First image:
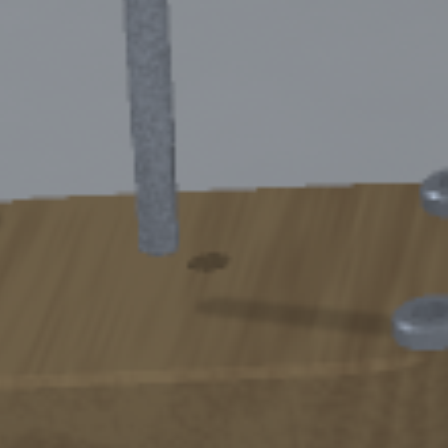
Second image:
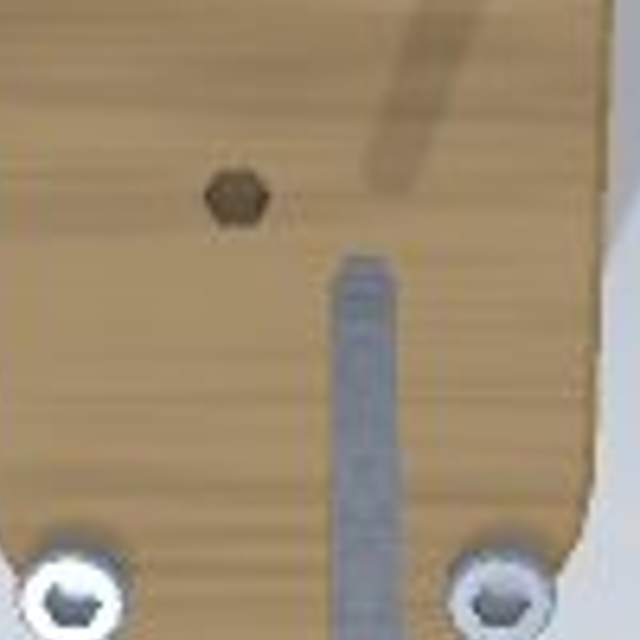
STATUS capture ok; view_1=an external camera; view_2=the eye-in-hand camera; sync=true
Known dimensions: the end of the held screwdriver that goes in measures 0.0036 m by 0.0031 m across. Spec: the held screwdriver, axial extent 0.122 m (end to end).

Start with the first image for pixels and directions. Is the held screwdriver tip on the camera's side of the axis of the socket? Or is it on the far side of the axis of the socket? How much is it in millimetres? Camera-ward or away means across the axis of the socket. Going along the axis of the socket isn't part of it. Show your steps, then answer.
The first image: tip at (159, 248), socket at (209, 262)
The second image: tip at (363, 280), socket at (236, 197)
Let g be the gap along the axis, d the offset away from the first image's camera, and s the offset to the right in the first image
s ≈ -4.1 mm
In the first image it looks 1.7 mm out along the axis: 0.9 g + 0.43 d = 1.7
In the second image it looks 7.3 mm across the axis (right is positive): -0.96 d - 0.28 s = 7.3
Solving: g = 5.0 mm, d = -6.4 mm
Answer: Camera's side, 6.4 mm

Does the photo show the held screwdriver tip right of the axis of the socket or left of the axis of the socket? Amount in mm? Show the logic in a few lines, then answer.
Tip at (159, 248), socket at (209, 262)
Gap along the axis ≈ 4.9 mm
Pushed straight in, it lands at (167, 300)
Its miss has a component of 47.6 px left
Scale that way ≈ 11.74 px/mm
Offset = 47.6 / 11.74 = 4.1 mm
Answer: Left, 4.1 mm

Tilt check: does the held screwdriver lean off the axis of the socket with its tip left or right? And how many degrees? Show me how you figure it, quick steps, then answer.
Tip at (159, 248)
20 mm back along its center line: (147, 28)
If it were straight, that would be at (127, 28)
The difference has a component of 19.7 px right
At about 12.36 px/mm, that's 19.7 / 12.36 = 1.6 mm
Its rear end leans asin(1.6 / 20) = 5° that way, so its tip points left
Answer: Left, 5°

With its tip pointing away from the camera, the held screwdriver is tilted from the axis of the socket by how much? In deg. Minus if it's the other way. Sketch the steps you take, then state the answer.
Tip at (159, 248)
20 mm back along its center line: (147, 28)
If it were straight, that would be at (127, 28)
The difference has a component of 1.7 px towards the camera
At about 4.52 px/mm, that's 1.7 / 4.52 = 0.4 mm
Its rear end leans asin(0.4 / 20) = 1° that way, so its tip points away from the camera
Answer: 1

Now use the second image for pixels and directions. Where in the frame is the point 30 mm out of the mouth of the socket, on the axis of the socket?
(221, 456)

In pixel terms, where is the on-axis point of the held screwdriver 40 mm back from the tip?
(363, 594)

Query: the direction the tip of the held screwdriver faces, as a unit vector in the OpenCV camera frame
[0.00, -0.57, 0.82]

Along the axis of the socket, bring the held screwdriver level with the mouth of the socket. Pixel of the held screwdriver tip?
(363, 242)
